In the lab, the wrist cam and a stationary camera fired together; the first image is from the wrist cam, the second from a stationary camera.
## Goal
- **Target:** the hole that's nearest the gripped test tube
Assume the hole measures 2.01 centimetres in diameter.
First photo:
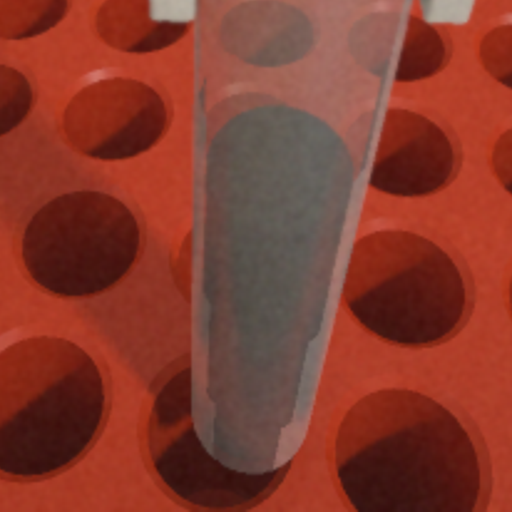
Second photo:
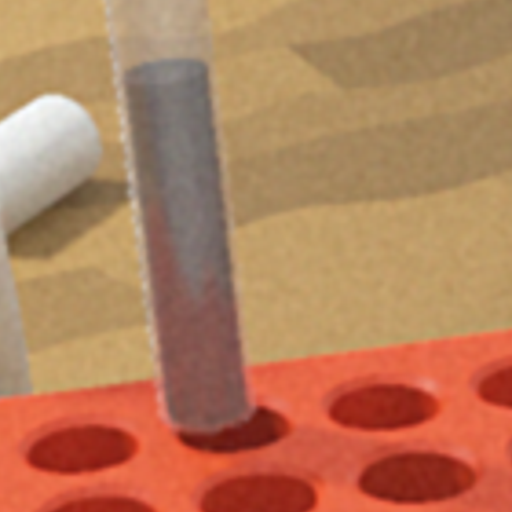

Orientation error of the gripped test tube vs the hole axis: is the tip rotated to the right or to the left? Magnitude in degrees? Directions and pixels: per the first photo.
Left, 1°
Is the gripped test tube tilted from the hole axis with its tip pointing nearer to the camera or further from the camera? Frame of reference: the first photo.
Further
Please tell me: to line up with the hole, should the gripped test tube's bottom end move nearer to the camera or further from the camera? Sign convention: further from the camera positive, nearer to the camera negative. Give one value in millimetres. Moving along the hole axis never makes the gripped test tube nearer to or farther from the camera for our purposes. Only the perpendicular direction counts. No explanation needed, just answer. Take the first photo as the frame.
-1.4
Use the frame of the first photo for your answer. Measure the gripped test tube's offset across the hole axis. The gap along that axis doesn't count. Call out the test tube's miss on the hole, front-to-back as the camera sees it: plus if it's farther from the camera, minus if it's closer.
+1.4 mm
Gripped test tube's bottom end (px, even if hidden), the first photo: [249, 409]
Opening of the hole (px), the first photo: [216, 426]
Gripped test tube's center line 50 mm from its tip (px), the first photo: [271, 235]
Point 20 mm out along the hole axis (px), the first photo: [217, 359]
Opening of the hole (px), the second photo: [233, 422]
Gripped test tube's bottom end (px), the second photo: [208, 416]
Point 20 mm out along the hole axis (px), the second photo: [224, 320]
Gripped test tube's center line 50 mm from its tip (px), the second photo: [174, 146]
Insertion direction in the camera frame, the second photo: [0.08, 0.89, 0.44]
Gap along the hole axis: 2.8 mm
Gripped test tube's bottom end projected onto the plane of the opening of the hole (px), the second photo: [209, 430]
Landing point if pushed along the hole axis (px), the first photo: [249, 418]
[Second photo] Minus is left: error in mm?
-4.3 mm
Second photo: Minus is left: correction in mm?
4.3 mm
